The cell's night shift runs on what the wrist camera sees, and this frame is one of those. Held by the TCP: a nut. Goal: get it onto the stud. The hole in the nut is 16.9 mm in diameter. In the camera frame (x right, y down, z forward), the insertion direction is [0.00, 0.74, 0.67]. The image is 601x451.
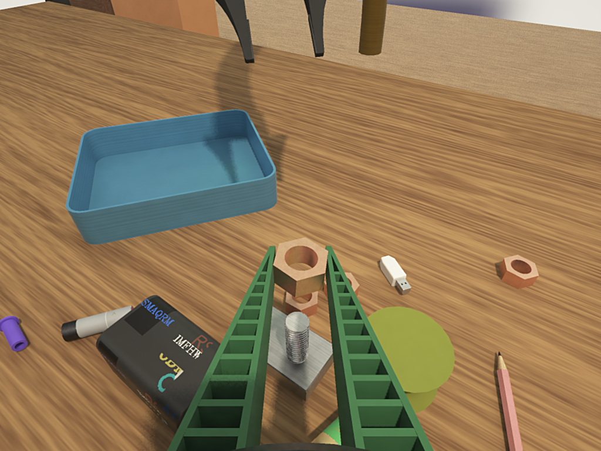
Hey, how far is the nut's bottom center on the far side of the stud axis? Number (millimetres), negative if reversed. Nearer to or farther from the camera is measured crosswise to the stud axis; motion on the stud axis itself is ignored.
-6
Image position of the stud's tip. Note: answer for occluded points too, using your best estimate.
(297, 321)
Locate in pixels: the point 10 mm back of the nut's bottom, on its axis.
(300, 262)
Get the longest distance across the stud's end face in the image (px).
23 px
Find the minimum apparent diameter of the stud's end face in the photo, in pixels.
20 px
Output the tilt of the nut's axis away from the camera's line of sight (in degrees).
39.3°
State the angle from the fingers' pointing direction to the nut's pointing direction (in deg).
73.5°
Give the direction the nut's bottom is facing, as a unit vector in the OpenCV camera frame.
[-0.06, 0.73, 0.68]
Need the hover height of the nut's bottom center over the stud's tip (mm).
52 mm
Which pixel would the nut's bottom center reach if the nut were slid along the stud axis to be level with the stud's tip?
(299, 330)
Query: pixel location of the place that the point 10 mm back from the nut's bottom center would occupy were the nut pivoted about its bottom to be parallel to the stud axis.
(299, 262)
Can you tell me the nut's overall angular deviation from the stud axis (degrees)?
3.7°
